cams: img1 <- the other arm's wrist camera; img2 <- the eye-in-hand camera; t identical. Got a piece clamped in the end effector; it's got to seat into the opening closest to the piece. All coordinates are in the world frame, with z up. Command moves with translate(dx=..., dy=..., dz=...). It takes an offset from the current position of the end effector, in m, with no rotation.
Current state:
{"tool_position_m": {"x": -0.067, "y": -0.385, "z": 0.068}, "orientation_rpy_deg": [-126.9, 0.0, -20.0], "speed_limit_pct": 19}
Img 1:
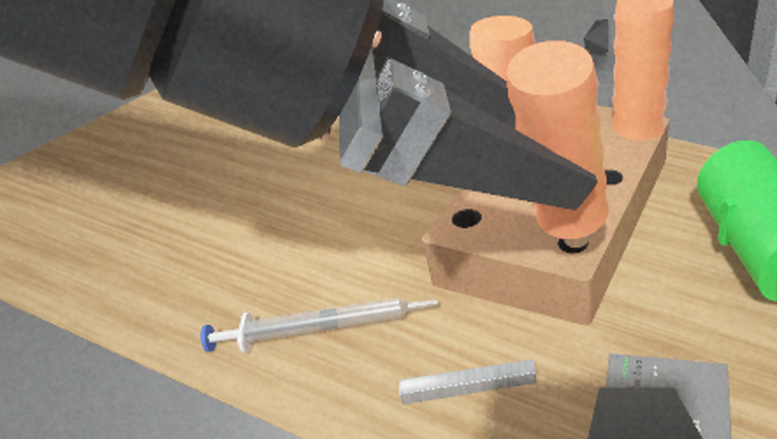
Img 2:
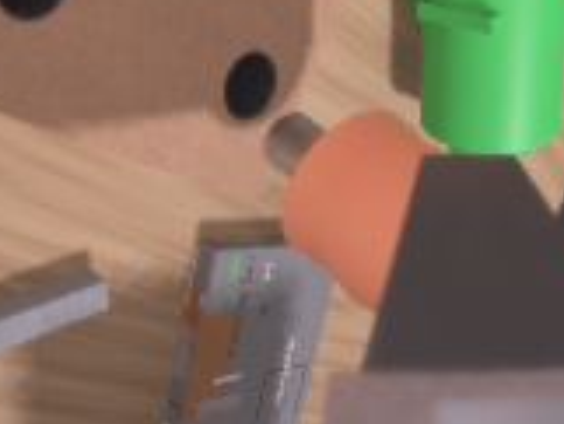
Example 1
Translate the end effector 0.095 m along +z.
translate(dx=0.000, dy=0.000, dz=0.095)

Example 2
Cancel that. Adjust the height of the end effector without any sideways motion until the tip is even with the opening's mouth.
translate(dx=0.000, dy=0.000, dz=-0.010)
